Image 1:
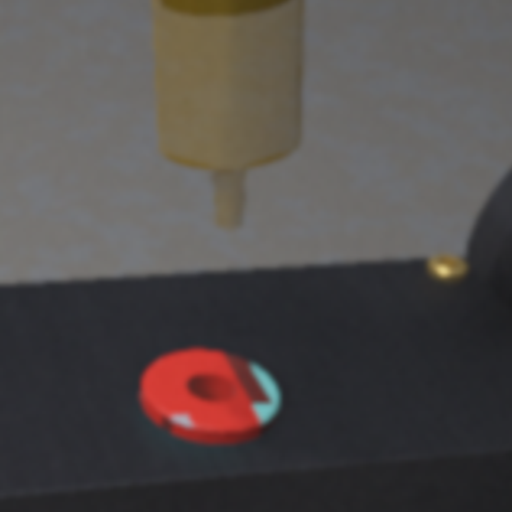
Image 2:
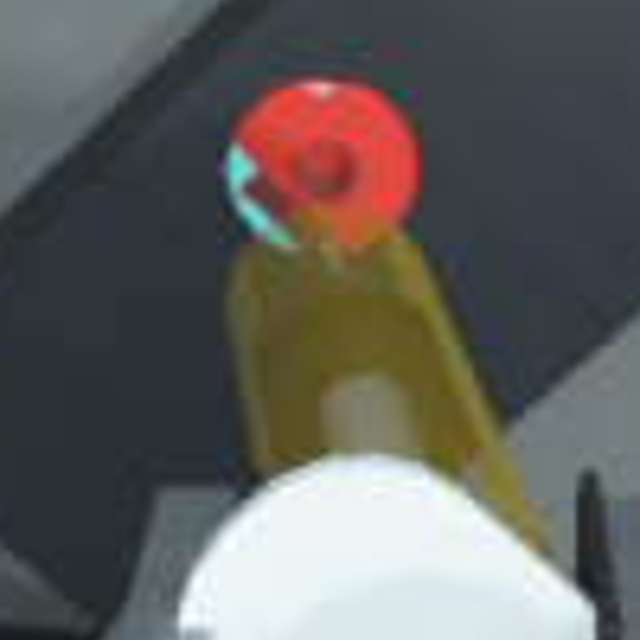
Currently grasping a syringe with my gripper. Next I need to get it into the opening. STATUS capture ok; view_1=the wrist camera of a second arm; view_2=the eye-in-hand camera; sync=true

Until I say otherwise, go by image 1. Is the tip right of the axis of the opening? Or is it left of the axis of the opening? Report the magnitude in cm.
0.14 cm left
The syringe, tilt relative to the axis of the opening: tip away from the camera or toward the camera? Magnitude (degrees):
1° toward
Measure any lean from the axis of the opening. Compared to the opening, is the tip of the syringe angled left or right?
Right.
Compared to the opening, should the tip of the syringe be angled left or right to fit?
Left.
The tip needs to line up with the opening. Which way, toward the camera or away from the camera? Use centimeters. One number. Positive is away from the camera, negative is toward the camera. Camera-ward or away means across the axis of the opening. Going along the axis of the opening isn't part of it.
0.18
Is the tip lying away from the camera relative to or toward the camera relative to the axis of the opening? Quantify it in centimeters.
0.18 cm toward
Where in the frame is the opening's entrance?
(211, 387)
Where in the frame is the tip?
(229, 223)
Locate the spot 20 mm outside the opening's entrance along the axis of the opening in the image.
(233, 263)
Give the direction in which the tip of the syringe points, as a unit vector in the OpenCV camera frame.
[0.11, 0.82, 0.56]
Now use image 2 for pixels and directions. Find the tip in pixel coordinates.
(314, 254)
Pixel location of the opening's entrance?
(322, 172)
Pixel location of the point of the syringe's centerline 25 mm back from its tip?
(348, 364)
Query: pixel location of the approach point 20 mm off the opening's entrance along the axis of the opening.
(311, 248)
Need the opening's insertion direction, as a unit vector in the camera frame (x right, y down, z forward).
[-0.02, -0.36, 0.93]
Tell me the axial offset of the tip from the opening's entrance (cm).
2.65
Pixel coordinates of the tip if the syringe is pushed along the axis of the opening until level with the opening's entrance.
(328, 152)
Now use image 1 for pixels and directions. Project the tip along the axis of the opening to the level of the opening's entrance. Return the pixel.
(200, 393)
